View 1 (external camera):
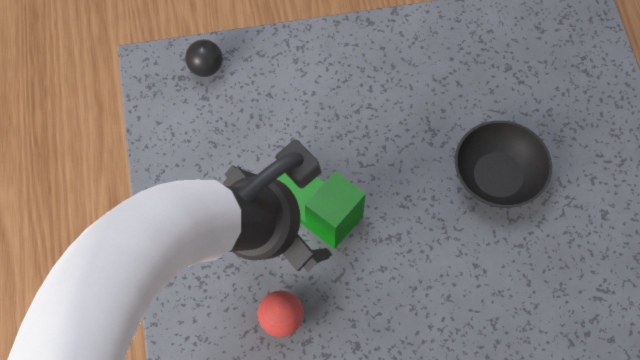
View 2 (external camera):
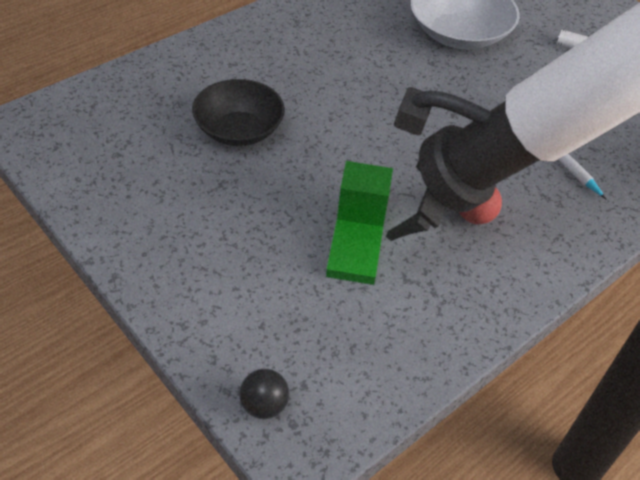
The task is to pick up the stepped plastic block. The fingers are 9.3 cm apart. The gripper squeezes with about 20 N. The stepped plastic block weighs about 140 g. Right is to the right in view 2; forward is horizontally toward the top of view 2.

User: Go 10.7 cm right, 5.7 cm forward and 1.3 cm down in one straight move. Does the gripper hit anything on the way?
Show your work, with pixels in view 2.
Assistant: Path of the gripper's tip: (404, 200) to (500, 172)
Height above the table: 5.7 cm to 4.3 cm
Nothing is in the way.
Answer: No
